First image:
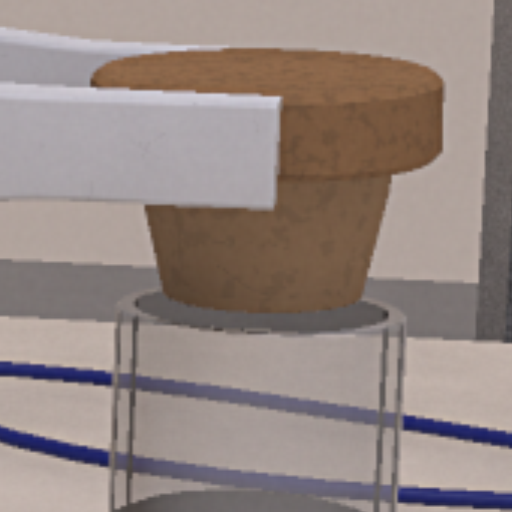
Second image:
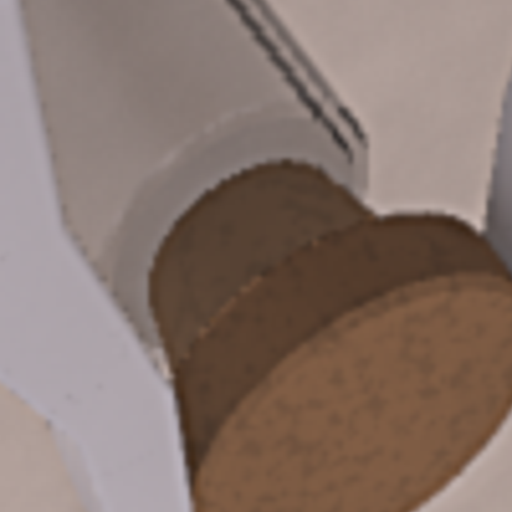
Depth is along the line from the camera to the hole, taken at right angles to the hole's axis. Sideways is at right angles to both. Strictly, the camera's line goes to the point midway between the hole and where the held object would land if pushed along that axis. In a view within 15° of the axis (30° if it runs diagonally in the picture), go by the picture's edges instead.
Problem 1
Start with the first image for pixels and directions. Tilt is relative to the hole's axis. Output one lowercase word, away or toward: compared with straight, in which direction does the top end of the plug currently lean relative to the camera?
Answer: toward
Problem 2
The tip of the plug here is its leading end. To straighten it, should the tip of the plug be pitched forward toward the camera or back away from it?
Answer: The tip should be pitched forward toward the camera.
